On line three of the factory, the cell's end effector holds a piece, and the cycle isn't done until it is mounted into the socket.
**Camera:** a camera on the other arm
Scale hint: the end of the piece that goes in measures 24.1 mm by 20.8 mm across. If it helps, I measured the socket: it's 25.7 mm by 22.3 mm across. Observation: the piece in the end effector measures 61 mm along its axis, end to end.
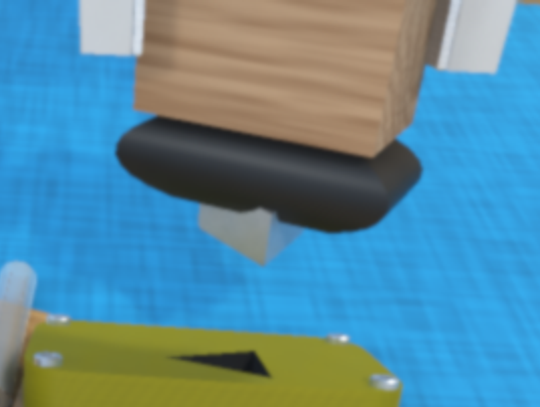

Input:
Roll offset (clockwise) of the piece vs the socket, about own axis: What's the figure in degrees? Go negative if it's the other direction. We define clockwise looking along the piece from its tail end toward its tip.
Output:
29
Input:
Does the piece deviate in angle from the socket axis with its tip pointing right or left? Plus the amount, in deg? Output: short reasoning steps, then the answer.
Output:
Tip at [255, 242]
30 mm back along its center line: [275, 96]
If it were straight, that would be at [273, 91]
The difference has a component of 2.3 px right
At about 5.03 px/mm, that's 2.3 / 5.03 = 0.5 mm
Its tail end leans asin(0.5 / 30) = 1° that way, so its tip points left
=> Left, 1 degree
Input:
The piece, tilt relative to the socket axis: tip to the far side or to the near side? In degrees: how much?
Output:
Far side, 15 degrees
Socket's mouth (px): [230, 361]
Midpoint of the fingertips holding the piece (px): [280, 55]
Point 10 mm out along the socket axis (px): [236, 317]
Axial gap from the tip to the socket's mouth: 26.6 mm
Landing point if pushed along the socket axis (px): [240, 362]
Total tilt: 16 degrees
